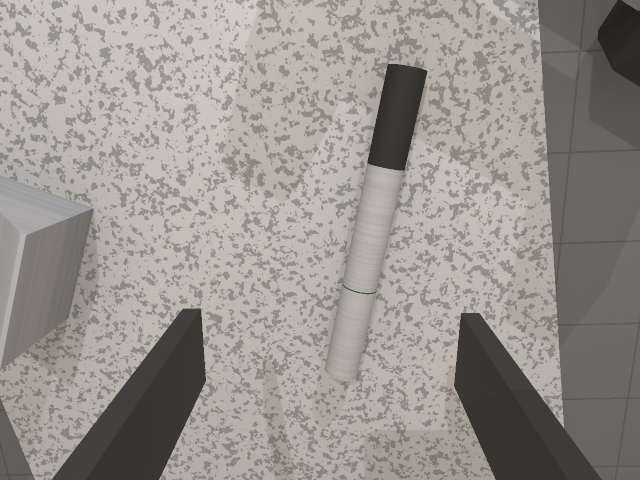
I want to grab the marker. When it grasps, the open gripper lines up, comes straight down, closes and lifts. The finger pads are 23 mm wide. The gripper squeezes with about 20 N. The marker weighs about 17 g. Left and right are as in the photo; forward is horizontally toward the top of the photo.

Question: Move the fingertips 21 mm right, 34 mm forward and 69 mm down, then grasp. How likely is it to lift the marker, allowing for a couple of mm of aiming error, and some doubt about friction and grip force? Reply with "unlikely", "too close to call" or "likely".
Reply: unlikely
